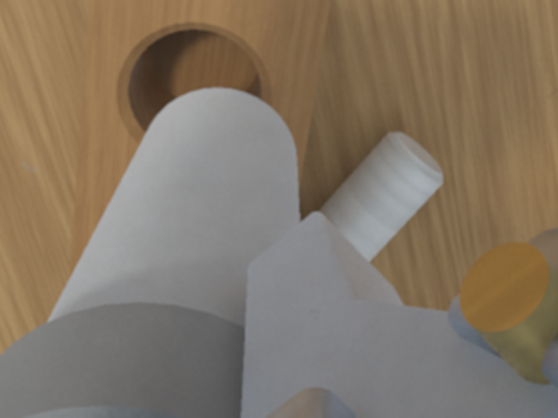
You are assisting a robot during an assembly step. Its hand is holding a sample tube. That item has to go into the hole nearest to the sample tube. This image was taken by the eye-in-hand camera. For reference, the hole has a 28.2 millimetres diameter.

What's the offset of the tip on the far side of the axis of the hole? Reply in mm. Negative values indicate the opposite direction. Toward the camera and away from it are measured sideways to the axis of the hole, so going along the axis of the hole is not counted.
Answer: 1.5
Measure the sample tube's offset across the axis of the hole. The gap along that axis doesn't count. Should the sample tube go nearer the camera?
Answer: Yes
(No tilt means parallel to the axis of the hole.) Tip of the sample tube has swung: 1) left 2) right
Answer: 2
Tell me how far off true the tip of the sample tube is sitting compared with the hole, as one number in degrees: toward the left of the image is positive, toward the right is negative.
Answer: -2°
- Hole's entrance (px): (194, 96)
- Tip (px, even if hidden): (219, 158)
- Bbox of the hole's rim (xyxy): [126, 31, 261, 158]
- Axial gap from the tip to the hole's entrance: 21.3 mm
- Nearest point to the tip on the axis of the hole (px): (181, 143)
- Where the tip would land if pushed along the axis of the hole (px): (226, 110)
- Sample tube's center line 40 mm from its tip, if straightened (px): (197, 331)
